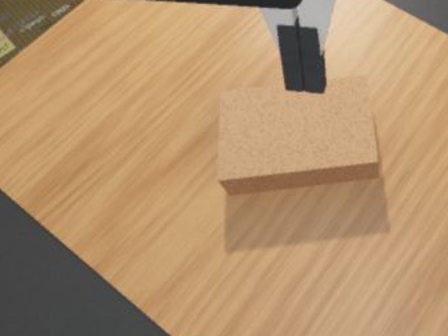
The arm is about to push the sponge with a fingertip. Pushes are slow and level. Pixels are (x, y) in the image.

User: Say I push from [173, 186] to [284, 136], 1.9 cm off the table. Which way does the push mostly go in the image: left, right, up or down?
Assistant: right

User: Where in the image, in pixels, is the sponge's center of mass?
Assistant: [299, 134]

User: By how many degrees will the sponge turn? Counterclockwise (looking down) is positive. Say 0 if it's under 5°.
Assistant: 0
